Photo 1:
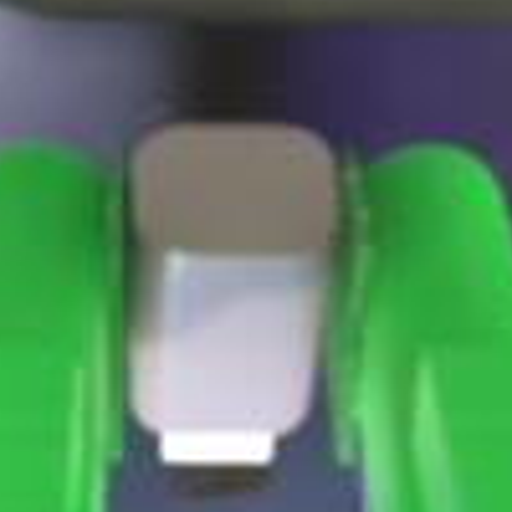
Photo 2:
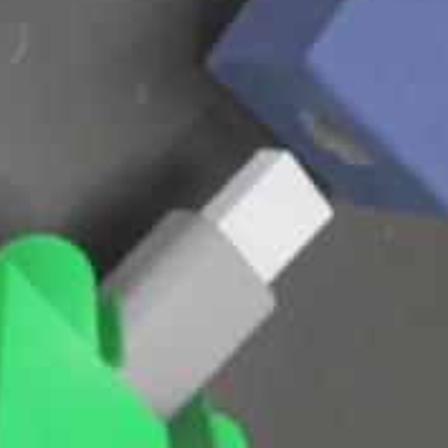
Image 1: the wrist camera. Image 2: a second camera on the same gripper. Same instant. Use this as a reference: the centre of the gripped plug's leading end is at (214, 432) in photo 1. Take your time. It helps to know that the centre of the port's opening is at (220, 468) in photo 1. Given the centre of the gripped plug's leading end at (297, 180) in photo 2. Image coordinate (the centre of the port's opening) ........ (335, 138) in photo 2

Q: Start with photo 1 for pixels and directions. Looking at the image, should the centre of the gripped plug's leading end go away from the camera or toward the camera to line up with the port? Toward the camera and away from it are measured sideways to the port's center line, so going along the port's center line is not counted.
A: toward
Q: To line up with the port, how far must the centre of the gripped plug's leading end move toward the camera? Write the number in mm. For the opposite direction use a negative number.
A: 1.1
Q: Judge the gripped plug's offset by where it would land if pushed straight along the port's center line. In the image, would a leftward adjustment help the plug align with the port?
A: Yes
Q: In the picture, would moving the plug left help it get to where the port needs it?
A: Yes
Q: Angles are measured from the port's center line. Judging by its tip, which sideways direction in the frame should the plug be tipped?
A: Right
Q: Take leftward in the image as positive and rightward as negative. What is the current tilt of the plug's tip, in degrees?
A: 9°
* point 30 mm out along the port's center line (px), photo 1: (179, 361)
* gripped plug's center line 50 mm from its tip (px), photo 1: (233, 208)
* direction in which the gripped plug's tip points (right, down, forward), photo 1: [-0.03, 0.51, 0.86]
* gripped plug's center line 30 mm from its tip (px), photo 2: (152, 333)
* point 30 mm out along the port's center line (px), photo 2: (214, 315)
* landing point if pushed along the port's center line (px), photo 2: (327, 136)
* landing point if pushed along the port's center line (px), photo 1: (224, 457)
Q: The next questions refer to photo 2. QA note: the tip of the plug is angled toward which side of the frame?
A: Right
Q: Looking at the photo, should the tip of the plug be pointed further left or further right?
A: It should be pointed further left.
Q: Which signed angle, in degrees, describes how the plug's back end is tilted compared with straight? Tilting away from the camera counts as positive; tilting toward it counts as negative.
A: -5°
